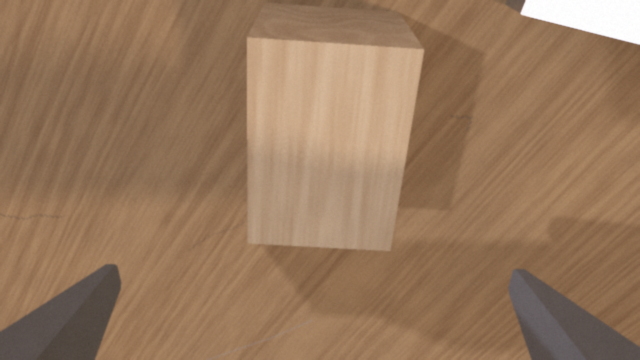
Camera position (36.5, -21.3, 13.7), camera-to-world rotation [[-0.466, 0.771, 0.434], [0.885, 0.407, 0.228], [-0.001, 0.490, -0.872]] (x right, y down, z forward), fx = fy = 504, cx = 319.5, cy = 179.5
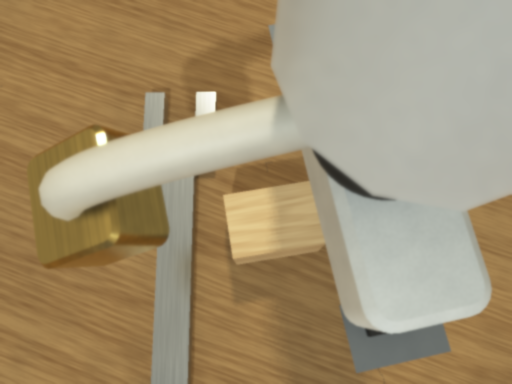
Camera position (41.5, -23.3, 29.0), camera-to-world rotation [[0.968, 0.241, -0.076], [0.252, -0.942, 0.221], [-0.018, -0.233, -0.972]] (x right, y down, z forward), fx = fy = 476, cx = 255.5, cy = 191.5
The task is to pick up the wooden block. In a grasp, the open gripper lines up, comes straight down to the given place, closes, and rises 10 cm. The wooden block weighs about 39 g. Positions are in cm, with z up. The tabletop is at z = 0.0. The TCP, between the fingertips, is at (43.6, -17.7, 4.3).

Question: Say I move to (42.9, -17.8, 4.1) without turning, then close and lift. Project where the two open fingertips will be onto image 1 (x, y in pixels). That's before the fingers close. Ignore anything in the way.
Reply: (123, 248) and (519, 253)

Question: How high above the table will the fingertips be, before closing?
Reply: 4.1 cm

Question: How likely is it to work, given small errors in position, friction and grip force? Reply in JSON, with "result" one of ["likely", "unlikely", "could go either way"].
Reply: {"result": "unlikely"}

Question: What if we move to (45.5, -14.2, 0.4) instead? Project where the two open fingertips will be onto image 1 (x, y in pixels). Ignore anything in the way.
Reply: (241, 275) and (517, 278)

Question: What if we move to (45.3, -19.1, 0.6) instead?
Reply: (99, 218) and (400, 222)

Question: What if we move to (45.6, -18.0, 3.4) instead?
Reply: (94, 300) and (440, 304)

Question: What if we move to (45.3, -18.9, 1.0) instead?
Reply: (98, 227) and (406, 231)

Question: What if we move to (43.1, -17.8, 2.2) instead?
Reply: (144, 211) and (491, 215)
